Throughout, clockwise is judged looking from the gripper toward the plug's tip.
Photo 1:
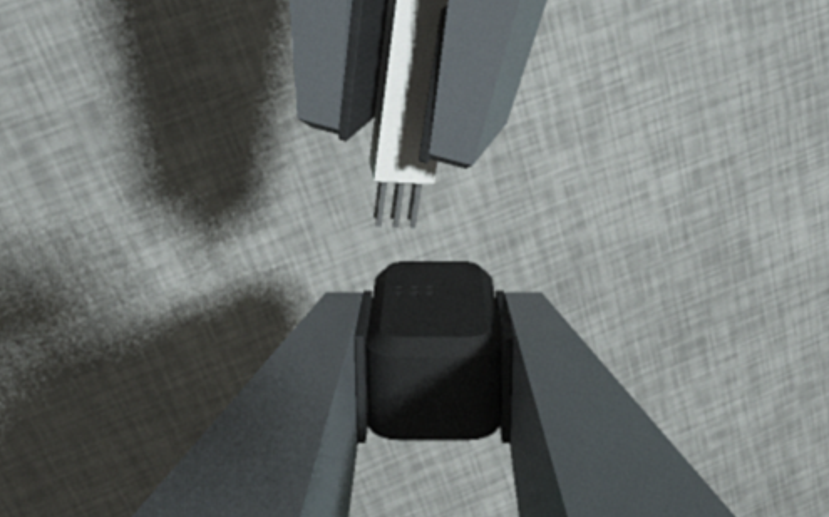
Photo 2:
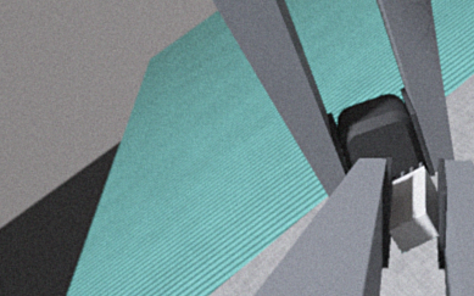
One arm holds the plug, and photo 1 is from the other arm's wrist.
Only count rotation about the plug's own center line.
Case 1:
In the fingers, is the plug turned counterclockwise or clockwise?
counterclockwise
